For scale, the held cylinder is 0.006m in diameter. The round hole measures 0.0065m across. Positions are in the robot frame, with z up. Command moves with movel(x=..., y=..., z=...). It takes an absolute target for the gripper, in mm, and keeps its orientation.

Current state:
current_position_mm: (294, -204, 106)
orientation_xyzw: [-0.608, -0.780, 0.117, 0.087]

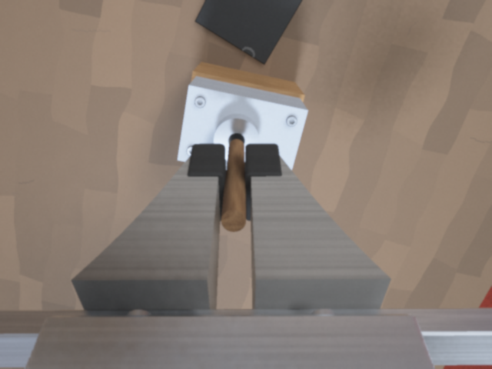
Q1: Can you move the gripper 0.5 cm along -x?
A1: movel(x=289, y=-204, z=106)
